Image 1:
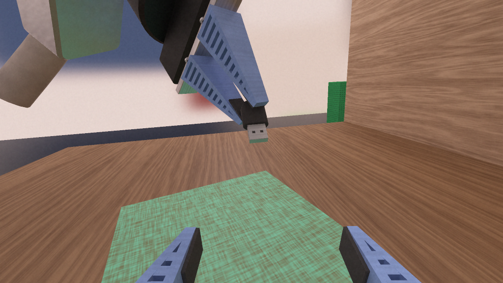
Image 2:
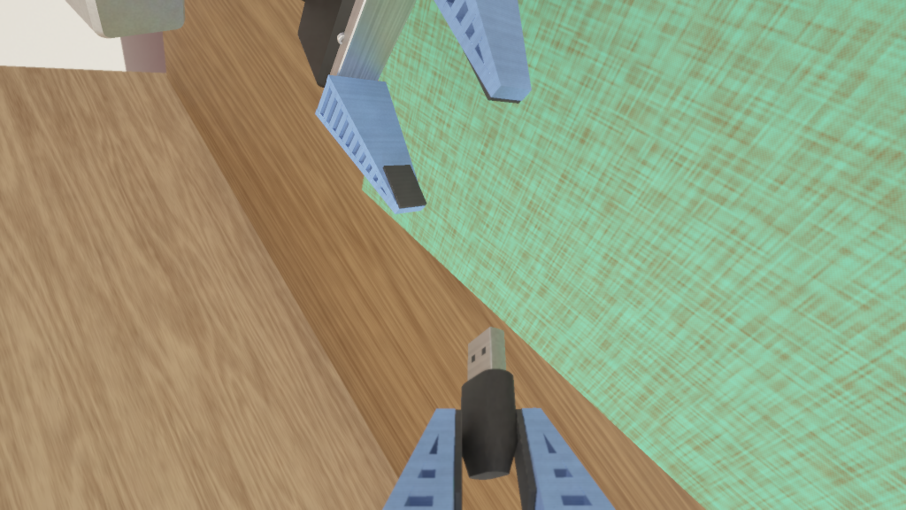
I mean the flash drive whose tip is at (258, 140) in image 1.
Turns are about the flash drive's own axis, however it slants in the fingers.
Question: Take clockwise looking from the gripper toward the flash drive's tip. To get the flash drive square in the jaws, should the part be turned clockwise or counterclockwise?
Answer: Counterclockwise
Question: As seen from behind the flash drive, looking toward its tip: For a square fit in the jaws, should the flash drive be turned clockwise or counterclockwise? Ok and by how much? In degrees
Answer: Counterclockwise, 29°
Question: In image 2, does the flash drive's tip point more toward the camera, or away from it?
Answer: Away
